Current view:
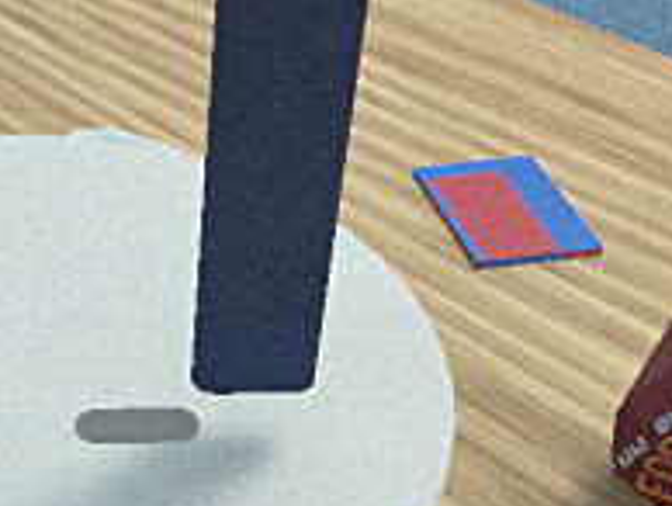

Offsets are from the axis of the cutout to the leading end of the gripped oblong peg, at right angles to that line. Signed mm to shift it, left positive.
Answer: 13.5 mm
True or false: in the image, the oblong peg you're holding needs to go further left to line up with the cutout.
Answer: True
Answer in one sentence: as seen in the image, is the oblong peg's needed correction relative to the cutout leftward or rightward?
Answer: Its needed correction is leftward.
